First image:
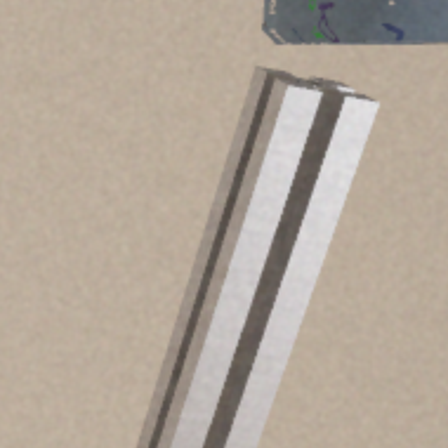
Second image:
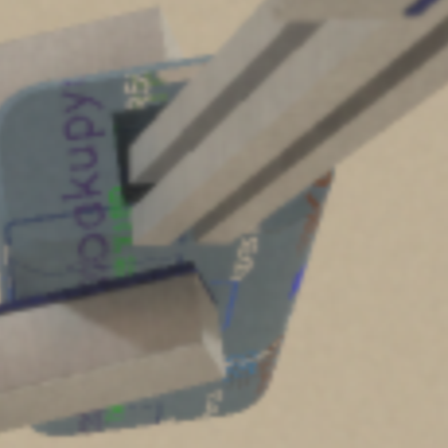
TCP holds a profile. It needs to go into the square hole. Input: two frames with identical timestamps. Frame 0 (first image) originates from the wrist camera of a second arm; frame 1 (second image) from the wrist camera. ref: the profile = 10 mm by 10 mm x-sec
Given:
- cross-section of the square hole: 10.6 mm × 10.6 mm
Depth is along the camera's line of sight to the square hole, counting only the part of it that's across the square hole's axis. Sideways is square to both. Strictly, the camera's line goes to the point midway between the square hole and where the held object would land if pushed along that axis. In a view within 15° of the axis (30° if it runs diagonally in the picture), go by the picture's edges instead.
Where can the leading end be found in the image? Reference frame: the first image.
(315,83)
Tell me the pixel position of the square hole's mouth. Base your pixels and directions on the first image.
(383,43)
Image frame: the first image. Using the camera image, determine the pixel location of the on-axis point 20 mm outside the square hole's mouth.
(366,232)
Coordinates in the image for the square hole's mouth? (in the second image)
(168,150)
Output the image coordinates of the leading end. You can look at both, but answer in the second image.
(180,195)
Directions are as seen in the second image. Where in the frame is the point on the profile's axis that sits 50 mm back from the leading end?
(343,48)
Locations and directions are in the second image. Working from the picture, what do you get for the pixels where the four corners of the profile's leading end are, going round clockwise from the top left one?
(129,147), (228,144), (230,243), (131,245)
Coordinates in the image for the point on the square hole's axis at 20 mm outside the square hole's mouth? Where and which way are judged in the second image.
(177,64)
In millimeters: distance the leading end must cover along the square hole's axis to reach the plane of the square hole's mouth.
4.1 mm
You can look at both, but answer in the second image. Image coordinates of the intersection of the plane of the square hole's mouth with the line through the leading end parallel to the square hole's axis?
(178,210)
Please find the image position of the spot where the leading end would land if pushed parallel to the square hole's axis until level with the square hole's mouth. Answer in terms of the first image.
(318,43)
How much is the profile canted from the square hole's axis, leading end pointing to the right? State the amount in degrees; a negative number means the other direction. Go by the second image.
-12
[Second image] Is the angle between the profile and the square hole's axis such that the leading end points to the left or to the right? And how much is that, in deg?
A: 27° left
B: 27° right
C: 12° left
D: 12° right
C
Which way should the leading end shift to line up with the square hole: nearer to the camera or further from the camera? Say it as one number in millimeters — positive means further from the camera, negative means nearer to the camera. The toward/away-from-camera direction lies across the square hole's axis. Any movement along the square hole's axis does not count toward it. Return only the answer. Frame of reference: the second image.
6.5
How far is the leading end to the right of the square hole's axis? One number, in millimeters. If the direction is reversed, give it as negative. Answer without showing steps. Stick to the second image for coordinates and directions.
1.7
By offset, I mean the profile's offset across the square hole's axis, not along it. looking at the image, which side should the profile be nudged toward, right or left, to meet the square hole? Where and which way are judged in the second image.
left
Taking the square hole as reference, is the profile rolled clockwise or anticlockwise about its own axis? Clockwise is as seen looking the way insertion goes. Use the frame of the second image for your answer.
Clockwise
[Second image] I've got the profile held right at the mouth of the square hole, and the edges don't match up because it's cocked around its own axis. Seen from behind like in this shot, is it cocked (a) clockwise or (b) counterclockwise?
a
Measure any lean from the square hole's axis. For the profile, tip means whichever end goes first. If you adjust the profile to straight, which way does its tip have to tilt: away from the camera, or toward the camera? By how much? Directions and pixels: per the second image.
Toward the camera, 9 degrees
